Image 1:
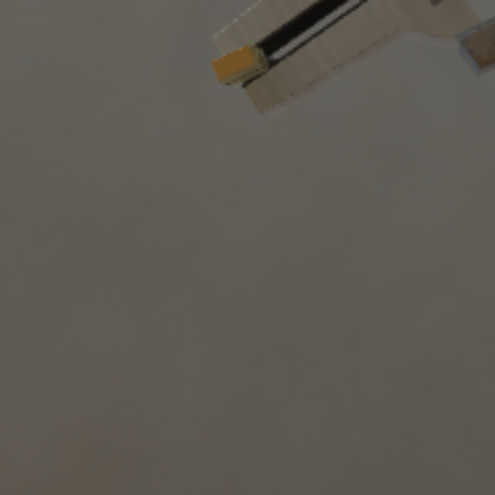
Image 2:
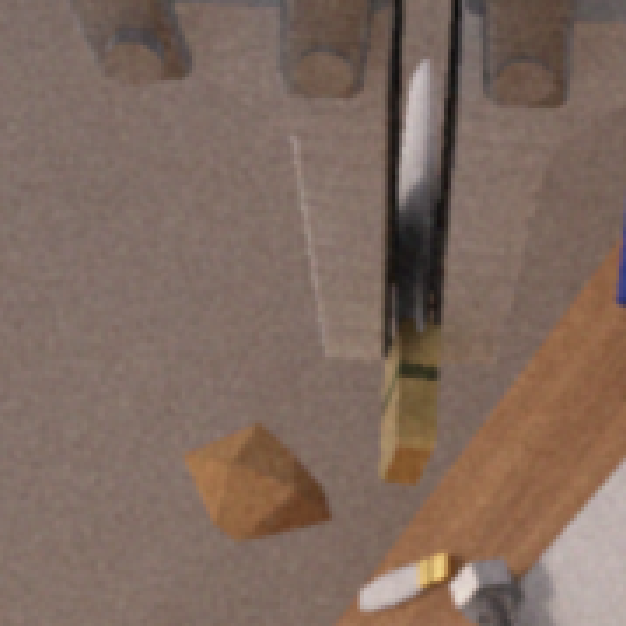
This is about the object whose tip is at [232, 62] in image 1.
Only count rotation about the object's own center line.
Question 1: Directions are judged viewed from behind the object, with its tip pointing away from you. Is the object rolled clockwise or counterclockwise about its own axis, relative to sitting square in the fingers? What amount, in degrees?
counterclockwise, 11 degrees
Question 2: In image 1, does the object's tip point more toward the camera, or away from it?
toward
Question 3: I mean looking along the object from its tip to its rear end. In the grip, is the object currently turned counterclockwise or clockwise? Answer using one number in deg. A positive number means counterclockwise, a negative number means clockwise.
-11
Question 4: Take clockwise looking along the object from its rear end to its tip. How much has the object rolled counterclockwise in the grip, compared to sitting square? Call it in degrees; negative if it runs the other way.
11
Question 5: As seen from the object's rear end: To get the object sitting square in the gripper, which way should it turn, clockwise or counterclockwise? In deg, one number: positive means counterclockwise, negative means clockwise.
-11
